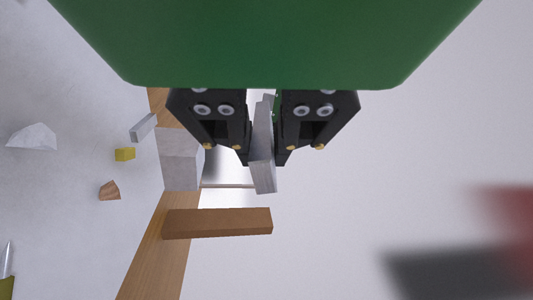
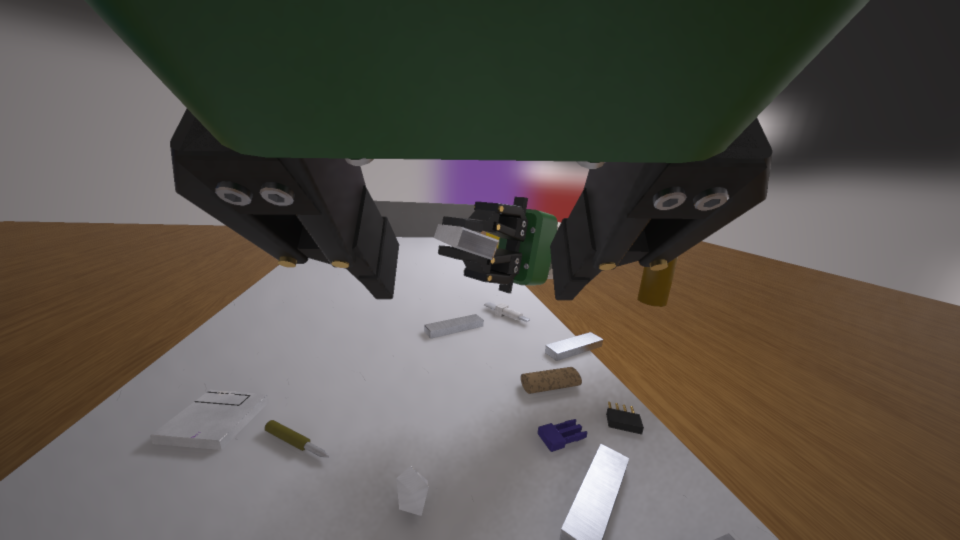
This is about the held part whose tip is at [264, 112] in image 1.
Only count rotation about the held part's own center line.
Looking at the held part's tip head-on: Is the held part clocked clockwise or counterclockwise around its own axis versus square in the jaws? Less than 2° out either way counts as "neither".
Clockwise
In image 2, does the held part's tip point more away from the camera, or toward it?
Toward
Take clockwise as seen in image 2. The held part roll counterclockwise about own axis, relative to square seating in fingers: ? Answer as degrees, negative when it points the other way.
-10
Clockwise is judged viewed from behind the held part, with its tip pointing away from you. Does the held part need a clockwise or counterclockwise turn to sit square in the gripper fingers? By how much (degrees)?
10° clockwise
